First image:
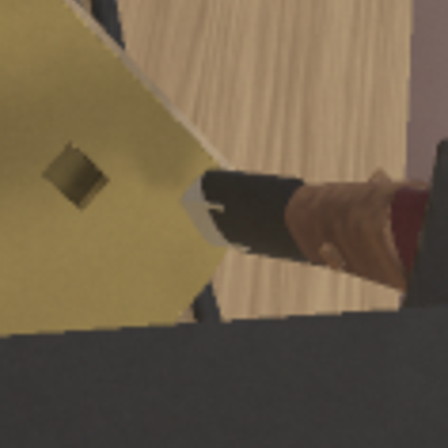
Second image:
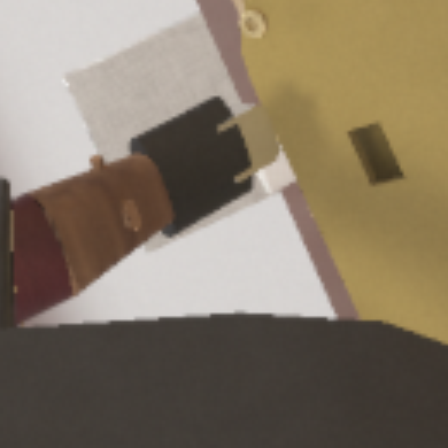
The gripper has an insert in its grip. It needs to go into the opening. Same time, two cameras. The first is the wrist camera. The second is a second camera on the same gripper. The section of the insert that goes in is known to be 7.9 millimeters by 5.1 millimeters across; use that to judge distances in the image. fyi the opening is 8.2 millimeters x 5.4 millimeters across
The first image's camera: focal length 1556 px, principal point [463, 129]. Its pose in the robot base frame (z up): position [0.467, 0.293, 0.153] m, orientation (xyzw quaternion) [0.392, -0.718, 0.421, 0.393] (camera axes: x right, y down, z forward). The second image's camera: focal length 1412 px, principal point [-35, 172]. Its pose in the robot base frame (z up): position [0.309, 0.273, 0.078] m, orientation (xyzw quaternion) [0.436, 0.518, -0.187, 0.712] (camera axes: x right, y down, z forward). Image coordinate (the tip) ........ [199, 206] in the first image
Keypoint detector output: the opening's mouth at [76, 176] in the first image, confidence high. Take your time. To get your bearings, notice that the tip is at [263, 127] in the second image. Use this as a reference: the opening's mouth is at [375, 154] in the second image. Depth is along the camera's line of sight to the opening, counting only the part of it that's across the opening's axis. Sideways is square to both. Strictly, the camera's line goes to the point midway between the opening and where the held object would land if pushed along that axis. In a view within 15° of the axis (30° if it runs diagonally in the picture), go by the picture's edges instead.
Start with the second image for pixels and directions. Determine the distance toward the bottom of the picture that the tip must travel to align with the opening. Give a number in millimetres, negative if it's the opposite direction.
11
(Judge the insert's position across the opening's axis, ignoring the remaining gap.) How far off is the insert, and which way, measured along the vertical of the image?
11 mm toward the top
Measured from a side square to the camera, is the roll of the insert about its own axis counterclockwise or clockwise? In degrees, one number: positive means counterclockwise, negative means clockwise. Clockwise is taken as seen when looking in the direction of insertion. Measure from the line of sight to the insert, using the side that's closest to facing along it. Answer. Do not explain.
-20.2
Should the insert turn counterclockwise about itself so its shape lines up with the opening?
Yes
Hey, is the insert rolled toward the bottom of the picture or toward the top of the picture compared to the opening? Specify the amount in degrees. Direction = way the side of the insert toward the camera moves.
Down, 11.0°
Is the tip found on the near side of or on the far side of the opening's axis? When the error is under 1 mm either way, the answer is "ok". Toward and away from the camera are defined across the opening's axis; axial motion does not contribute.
Far side
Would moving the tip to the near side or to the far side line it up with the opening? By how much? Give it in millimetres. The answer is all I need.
Near side, 4 mm
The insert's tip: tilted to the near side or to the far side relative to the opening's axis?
Near side
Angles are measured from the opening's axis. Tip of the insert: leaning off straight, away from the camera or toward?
Toward
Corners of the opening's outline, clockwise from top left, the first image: [70, 141], [110, 179], [81, 211], [40, 174]
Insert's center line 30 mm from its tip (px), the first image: [385, 233]
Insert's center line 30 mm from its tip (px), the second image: [79, 228]
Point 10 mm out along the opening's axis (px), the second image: [335, 184]
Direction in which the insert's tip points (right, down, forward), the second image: [0.83, -0.42, 0.37]
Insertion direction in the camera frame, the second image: [0.69, -0.39, 0.61]
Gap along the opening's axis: 10 mm
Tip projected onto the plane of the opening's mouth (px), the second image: [305, 99]
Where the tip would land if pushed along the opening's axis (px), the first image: [158, 181]
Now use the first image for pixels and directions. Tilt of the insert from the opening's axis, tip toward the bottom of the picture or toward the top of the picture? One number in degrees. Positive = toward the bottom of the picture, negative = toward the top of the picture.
16.1
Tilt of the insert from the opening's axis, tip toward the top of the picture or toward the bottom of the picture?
Down
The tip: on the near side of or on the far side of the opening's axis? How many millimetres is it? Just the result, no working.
Far side, 11 mm
